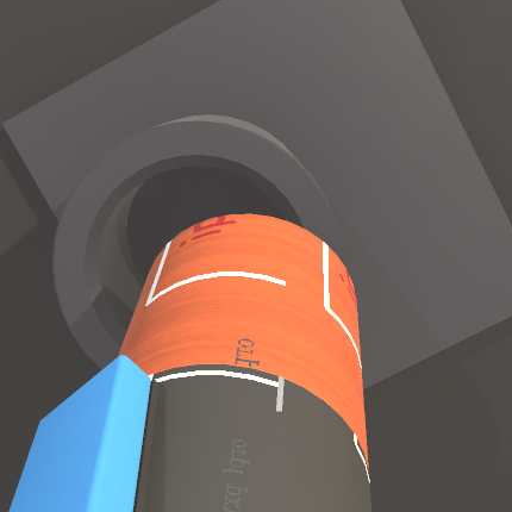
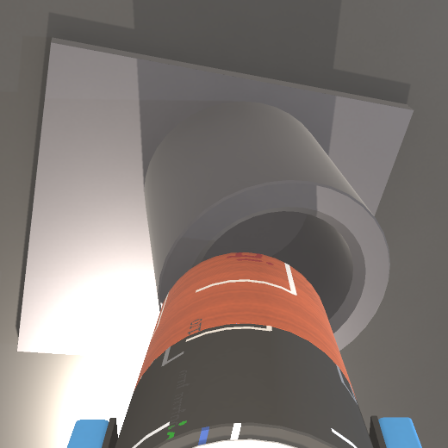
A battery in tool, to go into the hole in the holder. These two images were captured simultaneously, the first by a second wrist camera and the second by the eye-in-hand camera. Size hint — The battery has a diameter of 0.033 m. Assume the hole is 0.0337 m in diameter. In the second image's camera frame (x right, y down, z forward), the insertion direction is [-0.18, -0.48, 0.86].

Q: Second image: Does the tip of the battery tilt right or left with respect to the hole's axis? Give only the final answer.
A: Right
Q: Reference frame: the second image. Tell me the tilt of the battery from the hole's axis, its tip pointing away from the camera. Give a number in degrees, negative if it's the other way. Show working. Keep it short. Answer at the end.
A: If it were straight, the battery would be seen about 41° from end-on
It's seen about 23° from end-on
Its rear end leans 41 - 23 = 18° toward the camera, so its tip points away from the camera
Answer: 18
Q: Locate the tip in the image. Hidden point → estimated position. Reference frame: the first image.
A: [249, 306]
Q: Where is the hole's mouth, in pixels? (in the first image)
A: [197, 268]
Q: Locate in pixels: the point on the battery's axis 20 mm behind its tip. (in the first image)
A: [237, 390]
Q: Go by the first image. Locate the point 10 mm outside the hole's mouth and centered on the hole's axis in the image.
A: [193, 282]
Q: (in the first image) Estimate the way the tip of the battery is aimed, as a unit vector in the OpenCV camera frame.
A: [0.12, -0.47, 0.88]
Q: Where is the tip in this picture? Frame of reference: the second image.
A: [242, 333]
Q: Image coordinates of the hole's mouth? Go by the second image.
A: [277, 288]
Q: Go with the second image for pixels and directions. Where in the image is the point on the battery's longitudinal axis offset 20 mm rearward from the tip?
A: [243, 382]
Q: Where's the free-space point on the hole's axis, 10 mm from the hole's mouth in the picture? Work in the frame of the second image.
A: [289, 318]
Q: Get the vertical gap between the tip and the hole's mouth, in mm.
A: 8.5
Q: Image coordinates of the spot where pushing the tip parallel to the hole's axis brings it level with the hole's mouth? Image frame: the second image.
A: [234, 307]
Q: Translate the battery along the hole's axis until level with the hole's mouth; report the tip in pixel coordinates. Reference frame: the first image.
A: [248, 293]
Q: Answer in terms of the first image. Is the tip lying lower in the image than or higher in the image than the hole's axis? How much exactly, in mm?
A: 4.2 mm lower
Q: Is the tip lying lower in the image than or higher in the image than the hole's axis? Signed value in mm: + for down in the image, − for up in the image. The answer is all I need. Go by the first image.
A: 4.2
